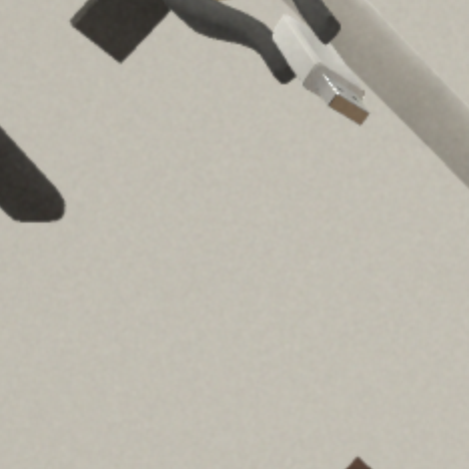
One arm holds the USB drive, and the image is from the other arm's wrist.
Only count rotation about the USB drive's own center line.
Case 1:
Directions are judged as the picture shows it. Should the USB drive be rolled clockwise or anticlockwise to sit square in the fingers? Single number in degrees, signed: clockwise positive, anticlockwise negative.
12
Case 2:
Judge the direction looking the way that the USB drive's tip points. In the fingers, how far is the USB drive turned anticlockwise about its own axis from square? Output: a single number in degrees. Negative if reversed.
-12
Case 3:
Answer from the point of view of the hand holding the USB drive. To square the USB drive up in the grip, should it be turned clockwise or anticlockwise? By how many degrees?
Anticlockwise, 12°
